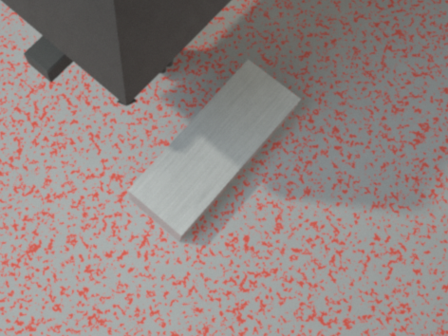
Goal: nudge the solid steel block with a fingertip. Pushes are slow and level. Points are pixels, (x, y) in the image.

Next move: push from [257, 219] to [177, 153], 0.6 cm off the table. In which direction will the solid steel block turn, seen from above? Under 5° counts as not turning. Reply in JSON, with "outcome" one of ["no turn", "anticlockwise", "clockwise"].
{"outcome": "clockwise"}
